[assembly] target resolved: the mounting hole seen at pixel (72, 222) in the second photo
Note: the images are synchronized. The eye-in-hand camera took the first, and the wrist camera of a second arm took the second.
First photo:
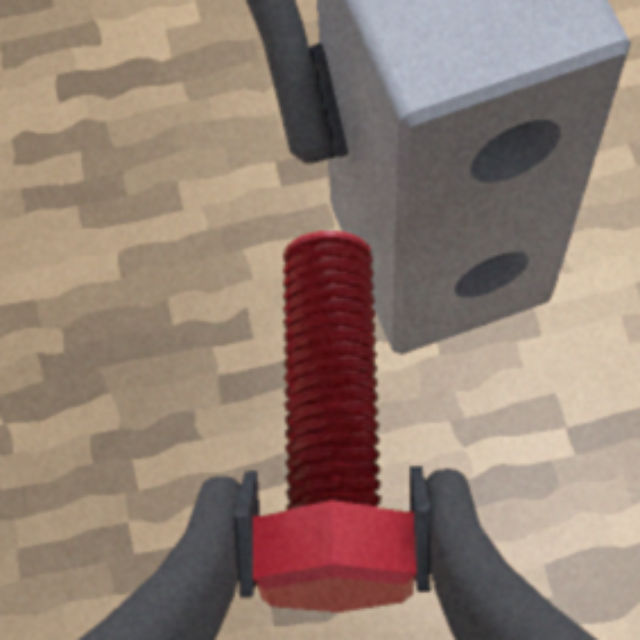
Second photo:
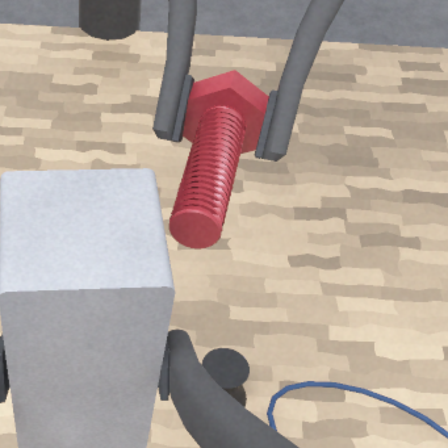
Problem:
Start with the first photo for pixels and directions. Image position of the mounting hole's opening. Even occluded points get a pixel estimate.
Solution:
[515, 152]

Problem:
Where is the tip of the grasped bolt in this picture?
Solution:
[327, 251]

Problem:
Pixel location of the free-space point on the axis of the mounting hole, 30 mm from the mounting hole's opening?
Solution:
[612, 352]

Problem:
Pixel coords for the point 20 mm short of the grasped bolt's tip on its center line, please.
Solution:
[331, 394]

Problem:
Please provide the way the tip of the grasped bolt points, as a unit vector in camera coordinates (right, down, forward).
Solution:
[-0.03, -0.95, 0.31]

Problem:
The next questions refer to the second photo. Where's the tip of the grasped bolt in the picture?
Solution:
[194, 230]

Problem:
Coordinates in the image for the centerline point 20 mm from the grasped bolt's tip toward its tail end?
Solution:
[210, 171]

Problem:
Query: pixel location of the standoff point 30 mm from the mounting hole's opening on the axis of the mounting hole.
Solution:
[66, 131]

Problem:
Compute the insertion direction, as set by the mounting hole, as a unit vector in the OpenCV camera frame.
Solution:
[0.07, 0.82, -0.57]

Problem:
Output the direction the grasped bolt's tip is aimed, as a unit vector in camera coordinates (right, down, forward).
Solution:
[-0.26, 0.79, -0.55]

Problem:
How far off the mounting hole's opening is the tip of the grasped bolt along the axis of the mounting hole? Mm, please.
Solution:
1.9 mm

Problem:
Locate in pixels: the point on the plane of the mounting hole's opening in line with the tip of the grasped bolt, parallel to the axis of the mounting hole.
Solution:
[195, 237]

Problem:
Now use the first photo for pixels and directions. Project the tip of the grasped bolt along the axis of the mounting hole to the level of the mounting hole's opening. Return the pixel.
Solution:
[322, 239]

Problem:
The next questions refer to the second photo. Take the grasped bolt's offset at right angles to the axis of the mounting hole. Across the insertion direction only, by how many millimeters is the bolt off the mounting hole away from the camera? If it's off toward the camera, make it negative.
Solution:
+9.6 mm

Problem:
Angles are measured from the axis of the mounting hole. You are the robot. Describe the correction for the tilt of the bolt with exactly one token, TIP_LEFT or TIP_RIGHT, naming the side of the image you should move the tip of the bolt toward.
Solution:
TIP_RIGHT

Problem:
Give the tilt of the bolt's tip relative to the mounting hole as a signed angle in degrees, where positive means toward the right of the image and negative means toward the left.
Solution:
-18.9°

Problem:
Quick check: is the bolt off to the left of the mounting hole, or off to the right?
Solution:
It's off to the right.

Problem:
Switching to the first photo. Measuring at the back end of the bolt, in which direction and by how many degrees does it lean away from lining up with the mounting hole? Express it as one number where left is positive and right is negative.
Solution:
+18.3°

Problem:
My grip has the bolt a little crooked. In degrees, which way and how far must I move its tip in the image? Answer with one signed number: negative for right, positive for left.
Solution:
18.3°

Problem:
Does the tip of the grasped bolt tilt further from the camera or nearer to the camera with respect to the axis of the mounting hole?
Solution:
Further
